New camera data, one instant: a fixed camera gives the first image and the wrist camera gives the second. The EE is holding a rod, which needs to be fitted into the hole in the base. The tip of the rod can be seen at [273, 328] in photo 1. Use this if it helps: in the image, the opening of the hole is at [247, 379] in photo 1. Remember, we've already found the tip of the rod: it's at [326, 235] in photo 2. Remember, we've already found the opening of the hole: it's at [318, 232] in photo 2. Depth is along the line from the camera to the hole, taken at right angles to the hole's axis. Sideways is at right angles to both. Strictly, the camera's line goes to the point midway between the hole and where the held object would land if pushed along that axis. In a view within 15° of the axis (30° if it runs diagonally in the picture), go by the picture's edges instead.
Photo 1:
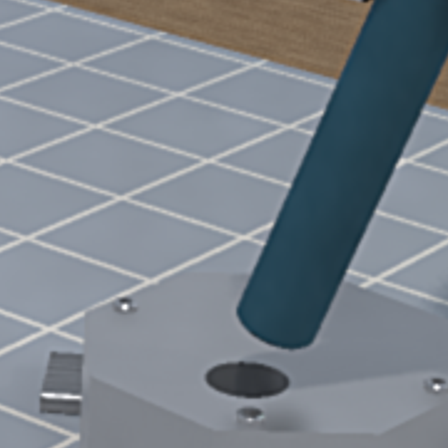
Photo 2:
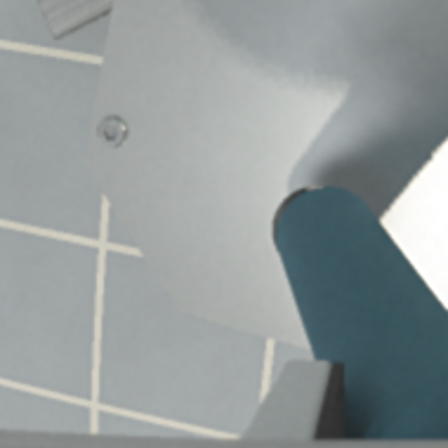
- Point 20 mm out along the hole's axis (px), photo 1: [253, 299]
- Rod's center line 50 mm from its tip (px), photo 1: [359, 140]
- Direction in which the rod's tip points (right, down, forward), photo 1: [-0.33, 0.78, 0.53]
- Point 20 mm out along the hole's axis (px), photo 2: [298, 265]
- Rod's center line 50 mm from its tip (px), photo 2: [375, 327]
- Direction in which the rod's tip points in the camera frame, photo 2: [-0.27, -0.25, 0.93]
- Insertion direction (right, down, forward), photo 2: [0.04, -0.29, 0.96]
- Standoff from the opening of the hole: 12.6 mm
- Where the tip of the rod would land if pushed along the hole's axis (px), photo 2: [337, 216]
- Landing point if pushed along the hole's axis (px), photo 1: [269, 378]
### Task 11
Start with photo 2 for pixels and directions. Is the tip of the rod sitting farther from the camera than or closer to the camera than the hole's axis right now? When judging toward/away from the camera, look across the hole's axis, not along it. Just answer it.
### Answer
Closer
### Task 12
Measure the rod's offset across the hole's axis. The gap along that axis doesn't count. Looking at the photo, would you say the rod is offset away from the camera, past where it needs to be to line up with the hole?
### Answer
No
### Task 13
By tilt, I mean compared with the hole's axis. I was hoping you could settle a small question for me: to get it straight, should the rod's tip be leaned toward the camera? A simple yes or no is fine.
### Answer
Yes
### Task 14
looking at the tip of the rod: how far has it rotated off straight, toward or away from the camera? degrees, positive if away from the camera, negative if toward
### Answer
+11°
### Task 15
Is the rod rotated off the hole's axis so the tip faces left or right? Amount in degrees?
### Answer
Left, 14°
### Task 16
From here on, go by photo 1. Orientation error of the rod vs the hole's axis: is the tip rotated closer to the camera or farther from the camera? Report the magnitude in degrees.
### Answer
Farther, 5°
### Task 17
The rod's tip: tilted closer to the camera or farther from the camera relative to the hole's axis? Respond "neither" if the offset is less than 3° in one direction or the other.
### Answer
Farther
